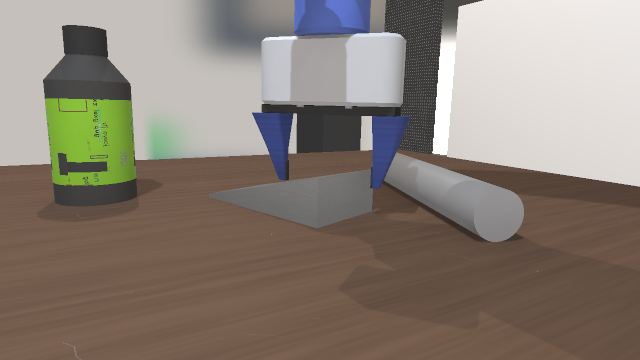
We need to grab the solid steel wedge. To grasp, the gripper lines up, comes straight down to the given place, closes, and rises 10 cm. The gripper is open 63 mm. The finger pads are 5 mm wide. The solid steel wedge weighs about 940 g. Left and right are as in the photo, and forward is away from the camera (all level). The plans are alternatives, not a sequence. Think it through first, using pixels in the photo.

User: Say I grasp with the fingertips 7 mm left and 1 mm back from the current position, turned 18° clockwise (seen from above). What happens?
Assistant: Open fingertips: [285, 178] and [354, 190]
Their height above the table: 19 mm
Way in: clear.
The fingers overlap it by 11 mm from their tips.
They meet a corner or a slope.
That's too steep for friction to hold.
Answer: It slips out of the fingers as they lift.

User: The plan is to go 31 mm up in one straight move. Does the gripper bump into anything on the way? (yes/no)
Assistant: Path of the gripper's tip: [327, 183] to [328, 140]
Height above the table: 20 mm to 51 mm
Nothing is in the way.
Answer: no

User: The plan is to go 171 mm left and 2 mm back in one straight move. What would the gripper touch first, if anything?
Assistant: Path of the gripper's tip: [327, 183] to [86, 178]
Height above the table: 20 mm to 20 mm
After 7 mm, a finger hits the solid steel wedge at [361, 171].
Answer: The solid steel wedge
